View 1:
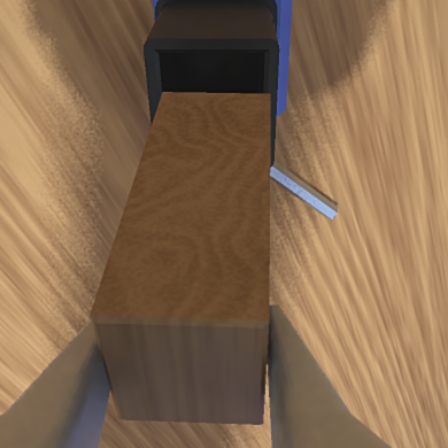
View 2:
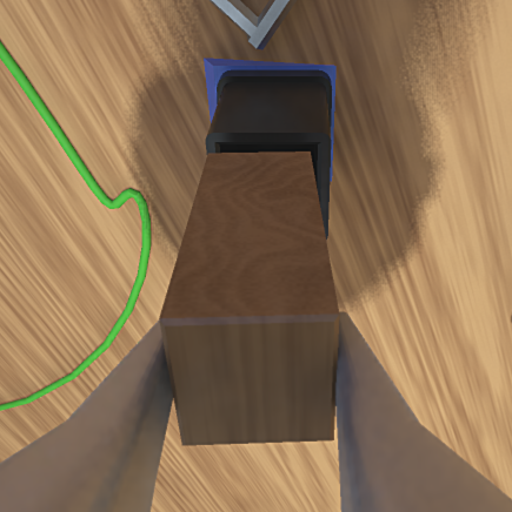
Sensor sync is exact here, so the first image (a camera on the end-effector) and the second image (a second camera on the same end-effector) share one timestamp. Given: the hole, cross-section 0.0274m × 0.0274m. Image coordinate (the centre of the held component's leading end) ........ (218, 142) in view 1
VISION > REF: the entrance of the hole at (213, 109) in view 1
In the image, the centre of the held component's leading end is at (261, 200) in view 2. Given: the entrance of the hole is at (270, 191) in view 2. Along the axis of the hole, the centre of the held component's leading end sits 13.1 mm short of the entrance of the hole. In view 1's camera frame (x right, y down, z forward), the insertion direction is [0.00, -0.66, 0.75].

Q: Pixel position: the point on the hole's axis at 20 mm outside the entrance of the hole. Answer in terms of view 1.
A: (210, 137)
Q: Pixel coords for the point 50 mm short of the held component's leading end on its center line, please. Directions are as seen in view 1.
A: (200, 264)
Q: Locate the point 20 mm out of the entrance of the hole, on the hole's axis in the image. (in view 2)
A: (267, 225)
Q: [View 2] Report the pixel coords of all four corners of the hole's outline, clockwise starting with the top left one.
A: (219, 146), (317, 146), (316, 232), (227, 232)
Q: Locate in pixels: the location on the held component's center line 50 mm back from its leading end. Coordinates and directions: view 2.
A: (258, 294)
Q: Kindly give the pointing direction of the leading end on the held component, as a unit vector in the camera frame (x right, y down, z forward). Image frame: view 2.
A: [-0.04, -0.59, 0.81]
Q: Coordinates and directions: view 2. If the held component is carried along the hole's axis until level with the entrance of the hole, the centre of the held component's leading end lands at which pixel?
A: (264, 178)
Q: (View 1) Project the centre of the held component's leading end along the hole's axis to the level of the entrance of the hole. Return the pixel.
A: (219, 123)
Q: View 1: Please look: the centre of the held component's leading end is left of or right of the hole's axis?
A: right
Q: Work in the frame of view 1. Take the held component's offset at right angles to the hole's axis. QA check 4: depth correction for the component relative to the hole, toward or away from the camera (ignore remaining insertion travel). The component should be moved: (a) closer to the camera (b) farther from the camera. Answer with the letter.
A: a
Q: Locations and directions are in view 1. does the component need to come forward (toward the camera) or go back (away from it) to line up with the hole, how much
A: forward, 3.8 mm
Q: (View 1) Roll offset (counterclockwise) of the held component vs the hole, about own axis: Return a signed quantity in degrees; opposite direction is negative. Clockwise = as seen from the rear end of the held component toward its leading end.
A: 0
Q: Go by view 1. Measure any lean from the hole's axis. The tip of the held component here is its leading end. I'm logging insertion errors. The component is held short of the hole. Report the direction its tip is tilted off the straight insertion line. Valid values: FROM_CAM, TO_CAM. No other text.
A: TO_CAM
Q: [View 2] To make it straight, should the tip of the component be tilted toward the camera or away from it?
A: The tip should be tilted 6° toward the camera.
